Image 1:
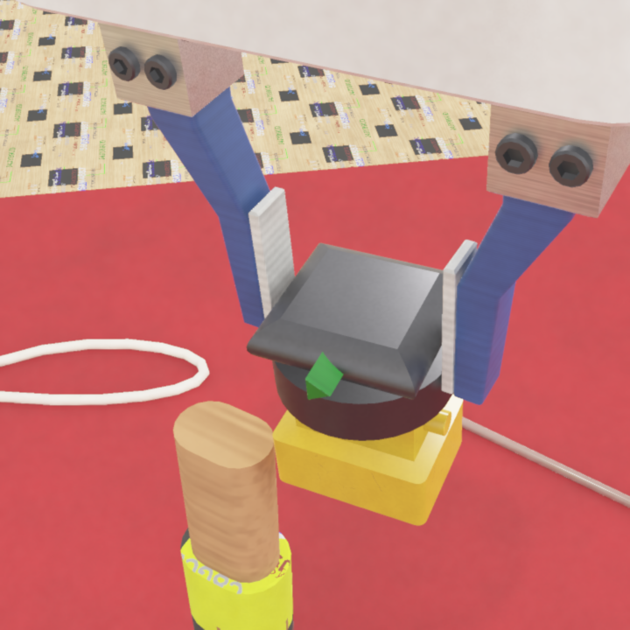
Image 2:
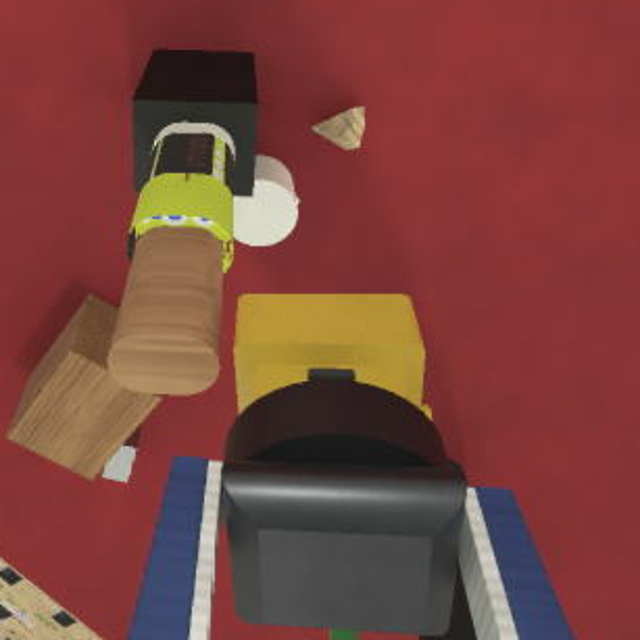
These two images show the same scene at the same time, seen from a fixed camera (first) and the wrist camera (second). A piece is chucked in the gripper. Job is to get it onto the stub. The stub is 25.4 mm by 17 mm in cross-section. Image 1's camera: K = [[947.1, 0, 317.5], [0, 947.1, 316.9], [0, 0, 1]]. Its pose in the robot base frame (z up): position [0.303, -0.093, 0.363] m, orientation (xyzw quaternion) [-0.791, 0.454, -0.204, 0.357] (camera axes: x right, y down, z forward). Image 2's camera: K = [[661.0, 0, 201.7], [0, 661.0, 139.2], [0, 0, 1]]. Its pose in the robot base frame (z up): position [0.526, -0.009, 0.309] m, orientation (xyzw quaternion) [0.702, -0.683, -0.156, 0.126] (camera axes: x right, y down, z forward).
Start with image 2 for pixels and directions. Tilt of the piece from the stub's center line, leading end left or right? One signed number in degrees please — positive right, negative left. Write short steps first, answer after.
Leading end at [323, 343]
30 mm back along its center line: [333, 465]
If it were straight, that would be at [344, 460]
The difference has a component of 10.5 px left
At about 5.83 px/mm, that's 10.5 / 5.83 = 1.8 mm
Its rear end leans asin(1.8 / 30) = 3° that way, so its leading end points right
=> 3

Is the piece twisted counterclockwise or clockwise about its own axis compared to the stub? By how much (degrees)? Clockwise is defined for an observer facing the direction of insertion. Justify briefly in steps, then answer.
Across its leading end, its midline runs from [241, 342] to [408, 344]
Matched to the stub, that would run from [241, 336] to [407, 350]
So it's rolled about 5° counterclockwise
=> 5° counterclockwise

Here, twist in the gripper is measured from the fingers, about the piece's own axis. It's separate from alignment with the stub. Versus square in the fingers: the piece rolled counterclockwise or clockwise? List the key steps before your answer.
Across its leading end, its midline runs from [241, 342] to [408, 344]
Square in the fingers, that would run from [241, 336] to [407, 350]
So it's rolled about 5° counterclockwise
=> Counterclockwise

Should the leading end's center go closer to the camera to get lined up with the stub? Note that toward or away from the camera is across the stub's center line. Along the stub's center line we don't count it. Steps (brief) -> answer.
Image 2: leading end at [323, 343], stub at [163, 365]
Image 1: leading end at [371, 459], stub at [223, 433]
Let g be the gap along the axis, d the offset away from image 2's camera, and s the offset to the right in image 2
s ≈ 35.1 mm
In image 2 it looks -8.8 mm out along the axis: 0.67 g + 0.73 d - 0.12 s = -8.8
In image 1 it looks -9.6 mm out along the axis: 0.67 g - 0.6 d - 0.44 s = -9.6
Solving: g = 1.7 mm, d = -7.8 mm
=> No

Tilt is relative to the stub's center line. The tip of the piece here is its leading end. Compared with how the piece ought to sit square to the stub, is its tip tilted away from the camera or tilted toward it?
Toward it

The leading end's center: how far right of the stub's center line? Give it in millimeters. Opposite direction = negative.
35.1

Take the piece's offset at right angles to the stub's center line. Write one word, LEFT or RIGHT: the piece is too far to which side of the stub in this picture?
RIGHT

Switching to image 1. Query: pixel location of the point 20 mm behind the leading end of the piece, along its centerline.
[367, 399]

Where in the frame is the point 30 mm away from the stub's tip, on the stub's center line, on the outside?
[214, 341]

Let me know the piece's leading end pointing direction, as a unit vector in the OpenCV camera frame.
[0.08, 0.74, 0.67]

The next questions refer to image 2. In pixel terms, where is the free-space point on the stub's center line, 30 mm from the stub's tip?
[146, 480]

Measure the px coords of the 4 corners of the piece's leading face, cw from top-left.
[237, 292], [411, 293], [405, 391], [244, 388]

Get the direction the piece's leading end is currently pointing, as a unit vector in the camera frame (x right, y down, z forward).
[0.11, -0.43, 0.90]

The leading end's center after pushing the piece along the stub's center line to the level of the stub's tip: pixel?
[322, 338]

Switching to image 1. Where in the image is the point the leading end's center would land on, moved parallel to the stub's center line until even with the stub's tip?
[370, 463]
